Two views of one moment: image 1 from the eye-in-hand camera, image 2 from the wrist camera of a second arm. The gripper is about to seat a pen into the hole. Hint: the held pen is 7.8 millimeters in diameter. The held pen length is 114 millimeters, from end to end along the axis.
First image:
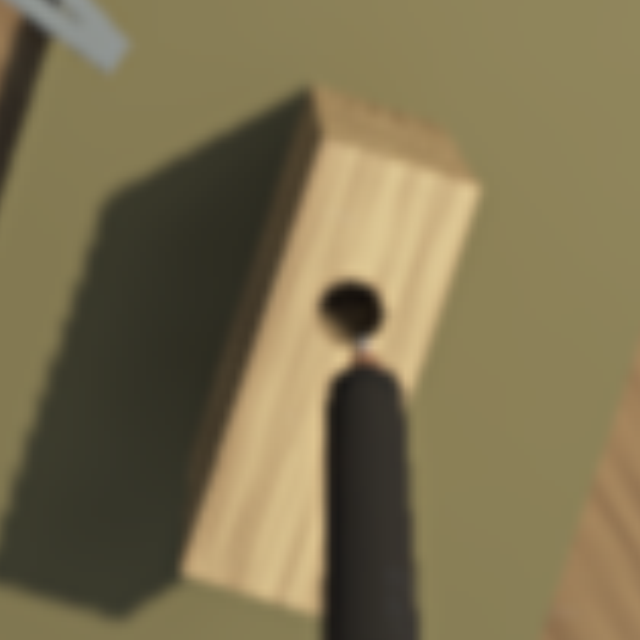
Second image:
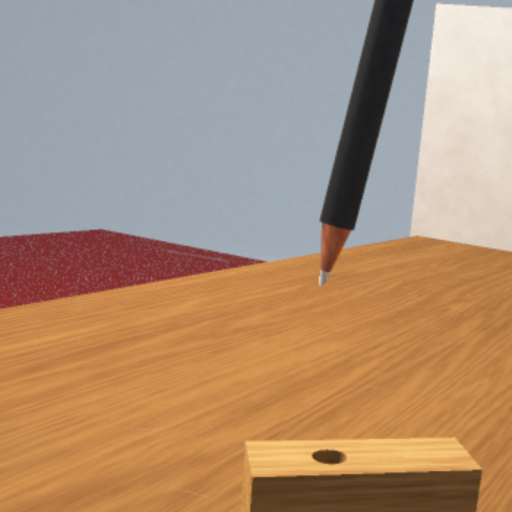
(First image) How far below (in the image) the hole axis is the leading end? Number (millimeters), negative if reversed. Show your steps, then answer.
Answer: Leading end at (363, 343), hole at (350, 313)
Gap along the axis ≈ 42.3 mm
Pushed straight in, it lands at (346, 259)
Its miss has a component of 54.1 px toward the top of the picture
Scale that way ≈ 8.33 px/mm
Offset = 54.1 / 8.33 = 6.5 mm
Answer: -6.5
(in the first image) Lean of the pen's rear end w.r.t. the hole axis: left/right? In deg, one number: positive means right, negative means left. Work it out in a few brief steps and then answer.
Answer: Leading end at (363, 343)
50 mm back along its center line: (369, 585)
If it were straight, that would be at (394, 491)
The difference has a component of 25.0 px left
At about 12.38 px/mm, that's 25.0 / 12.38 = 2.0 mm
Its rear end leans asin(2.0 / 50) = 2° that way, so its leading end points right
Answer: -2
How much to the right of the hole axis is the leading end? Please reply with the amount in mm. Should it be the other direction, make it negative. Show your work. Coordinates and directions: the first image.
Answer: Leading end at (363, 343), hole at (350, 313)
Gap along the axis ≈ 42.3 mm
Pushed straight in, it lands at (346, 259)
Its miss has a component of 4.6 px left
Scale that way ≈ 8.38 px/mm
Offset = 4.6 / 8.38 = 0.5 mm
Answer: -0.5
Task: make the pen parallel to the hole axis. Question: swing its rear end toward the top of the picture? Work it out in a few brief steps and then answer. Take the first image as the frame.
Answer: Leading end at (363, 343)
50 mm back along its center line: (369, 585)
If it were straight, that would be at (394, 491)
The difference has a component of 96.3 px toward the bottom of the picture
At about 12.19 px/mm, that's 96.3 / 12.19 = 7.9 mm
Its rear end leans asin(7.9 / 50) = 9° that way, so its leading end points toward the top of the picture
Answer: Yes
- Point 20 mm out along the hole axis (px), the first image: (358, 353)
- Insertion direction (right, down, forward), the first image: [-0.05, -0.10, 0.99]
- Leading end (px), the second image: (321, 285)
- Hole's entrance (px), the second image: (329, 456)
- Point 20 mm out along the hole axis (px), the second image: (336, 377)
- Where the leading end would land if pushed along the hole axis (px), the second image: (306, 461)
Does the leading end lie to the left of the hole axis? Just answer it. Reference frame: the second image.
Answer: Yes
